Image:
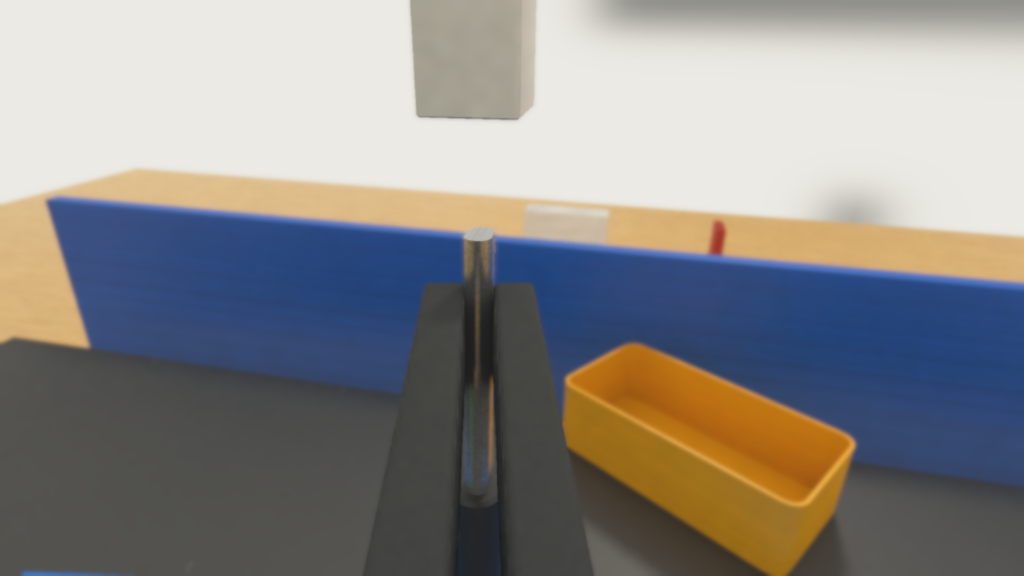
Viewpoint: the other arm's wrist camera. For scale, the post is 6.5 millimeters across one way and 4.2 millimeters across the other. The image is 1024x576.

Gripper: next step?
It's lined up and straight, so slide it straight on.
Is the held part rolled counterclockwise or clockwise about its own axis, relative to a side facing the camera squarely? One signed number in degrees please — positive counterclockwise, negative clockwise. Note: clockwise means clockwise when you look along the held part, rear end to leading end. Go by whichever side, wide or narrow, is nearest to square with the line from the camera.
-12
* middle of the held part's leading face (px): (479, 111)
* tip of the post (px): (479, 233)
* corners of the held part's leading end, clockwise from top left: (413, 118), (446, 104), (535, 106), (519, 121)
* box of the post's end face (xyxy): [463, 227, 495, 241]
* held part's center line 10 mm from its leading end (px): (478, 29)
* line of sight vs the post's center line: 72°
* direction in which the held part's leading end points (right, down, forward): [0.00, 0.92, 0.40]
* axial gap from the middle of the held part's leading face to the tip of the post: 16.9 mm
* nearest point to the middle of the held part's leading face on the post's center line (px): (480, 111)
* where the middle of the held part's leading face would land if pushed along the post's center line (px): (478, 233)
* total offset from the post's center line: 0.2 mm
